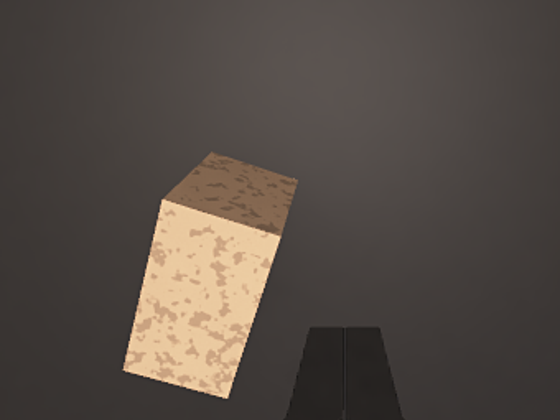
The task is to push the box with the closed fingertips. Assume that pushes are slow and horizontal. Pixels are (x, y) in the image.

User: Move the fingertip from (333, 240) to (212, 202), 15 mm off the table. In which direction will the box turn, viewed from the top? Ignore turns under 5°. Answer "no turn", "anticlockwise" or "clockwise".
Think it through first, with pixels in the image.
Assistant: In the image, it goes mostly left.
The center of mass is at (219, 266). Projected to the push's height, it's at (226, 251).
The push's line passes above the center of mass.
Pushing left, above the center of mass, turns it counterclockwise.
Answer: anticlockwise
